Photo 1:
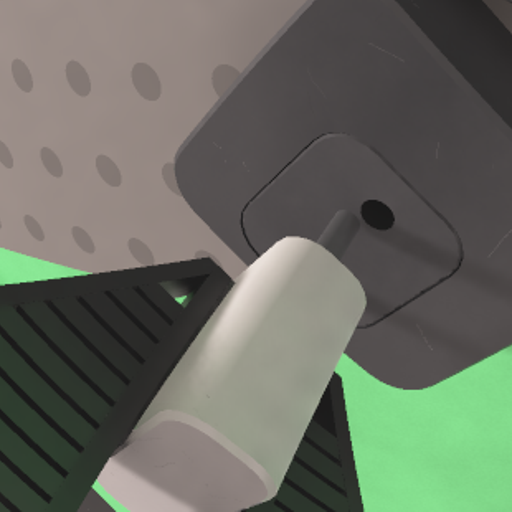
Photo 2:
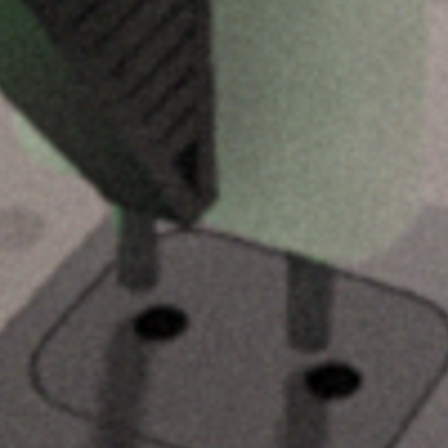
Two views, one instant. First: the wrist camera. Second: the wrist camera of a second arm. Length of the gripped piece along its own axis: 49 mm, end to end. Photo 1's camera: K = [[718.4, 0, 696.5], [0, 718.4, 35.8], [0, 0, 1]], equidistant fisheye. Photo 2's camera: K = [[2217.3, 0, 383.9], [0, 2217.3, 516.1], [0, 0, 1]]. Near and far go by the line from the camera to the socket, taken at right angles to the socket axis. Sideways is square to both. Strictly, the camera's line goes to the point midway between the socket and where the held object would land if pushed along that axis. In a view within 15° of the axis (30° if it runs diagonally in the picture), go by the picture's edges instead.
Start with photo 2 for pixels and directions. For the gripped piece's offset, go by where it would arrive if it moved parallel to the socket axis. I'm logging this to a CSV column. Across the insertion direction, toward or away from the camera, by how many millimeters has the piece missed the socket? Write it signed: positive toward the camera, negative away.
-4.1
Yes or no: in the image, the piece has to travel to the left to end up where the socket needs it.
No
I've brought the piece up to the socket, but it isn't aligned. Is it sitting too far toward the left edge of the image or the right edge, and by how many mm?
The left edge, 1.9 mm
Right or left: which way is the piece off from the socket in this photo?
It's off to the left.
